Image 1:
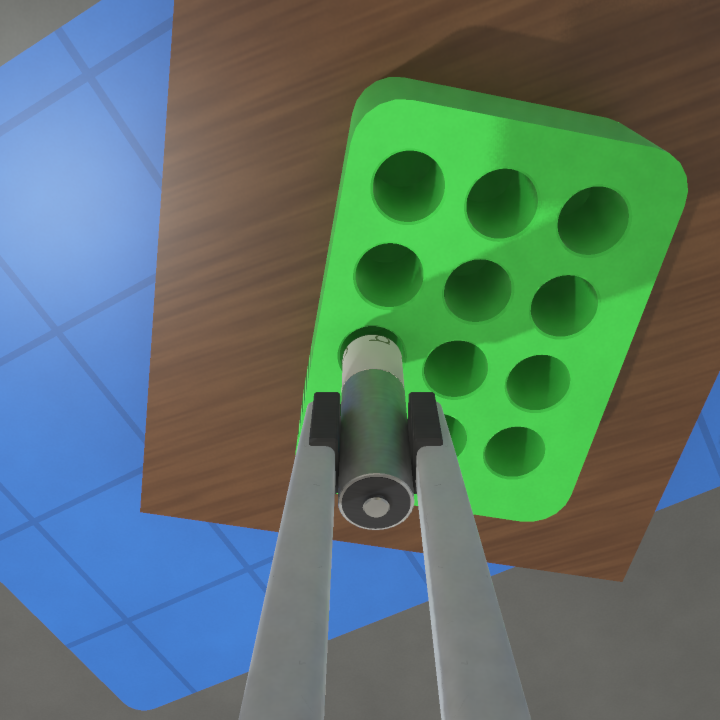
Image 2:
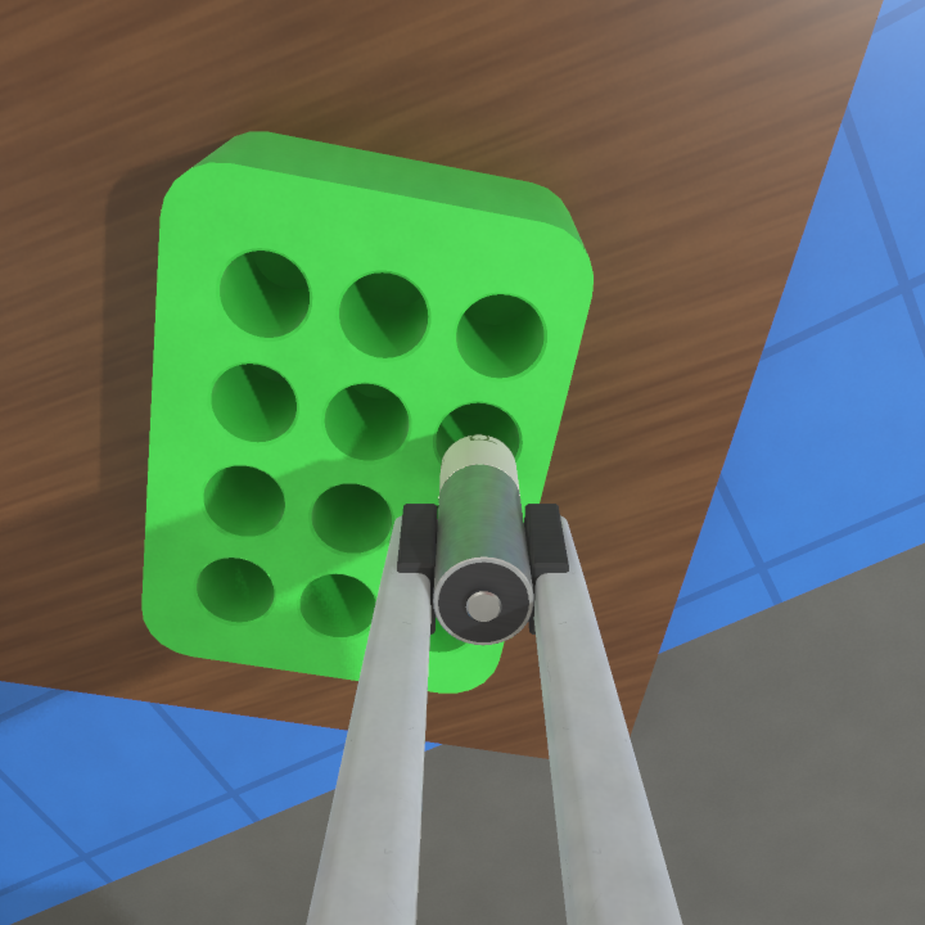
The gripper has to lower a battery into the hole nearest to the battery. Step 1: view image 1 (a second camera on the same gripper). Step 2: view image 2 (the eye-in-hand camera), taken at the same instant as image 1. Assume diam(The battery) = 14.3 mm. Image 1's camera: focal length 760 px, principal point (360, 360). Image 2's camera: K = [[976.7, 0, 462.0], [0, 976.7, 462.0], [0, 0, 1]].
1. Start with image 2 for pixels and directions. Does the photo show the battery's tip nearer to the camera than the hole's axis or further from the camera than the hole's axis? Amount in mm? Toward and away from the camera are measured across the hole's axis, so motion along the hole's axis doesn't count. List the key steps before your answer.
Image 2: tip at (478, 469), hole at (477, 442)
Image 1: tip at (372, 359), hole at (372, 356)
Let g be the gap along the axis, d the offset away from image 2's camera, and s the offset to the right in image 2
s ≈ 0.0 mm
In image 2 it looks 5.1 mm out along the axis: 0.43 g + 0.9 d = 5.1
In image 1 it looks 0.8 mm out along the axis: 0.46 g - 0.89 d = 0.8
Solving: g = 6.6 mm, d = 2.5 mm
So: further, 2.5 mm
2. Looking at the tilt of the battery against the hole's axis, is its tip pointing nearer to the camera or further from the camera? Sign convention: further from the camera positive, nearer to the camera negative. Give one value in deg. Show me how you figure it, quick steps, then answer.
If it were straight, the battery would be seen about 27° from end-on
It's seen about 22° from end-on
Its rear end leans 27 - 22 = 5° nearer to the camera, so its tip points further from the camera
So: 5
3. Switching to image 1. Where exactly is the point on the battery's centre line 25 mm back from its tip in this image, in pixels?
(373, 422)
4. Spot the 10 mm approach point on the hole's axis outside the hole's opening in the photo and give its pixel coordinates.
(372, 375)
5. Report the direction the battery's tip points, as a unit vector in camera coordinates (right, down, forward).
[0.00, -0.54, 0.84]
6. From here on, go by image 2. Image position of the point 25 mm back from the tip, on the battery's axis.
(480, 526)
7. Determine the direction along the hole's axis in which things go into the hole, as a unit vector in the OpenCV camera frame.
[0.00, -0.45, 0.89]
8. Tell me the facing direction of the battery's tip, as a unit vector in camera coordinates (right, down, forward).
[0.00, -0.37, 0.93]
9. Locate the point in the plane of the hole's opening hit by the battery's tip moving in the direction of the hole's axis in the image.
(477, 454)
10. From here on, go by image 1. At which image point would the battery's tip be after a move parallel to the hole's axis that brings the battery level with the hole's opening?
(371, 347)
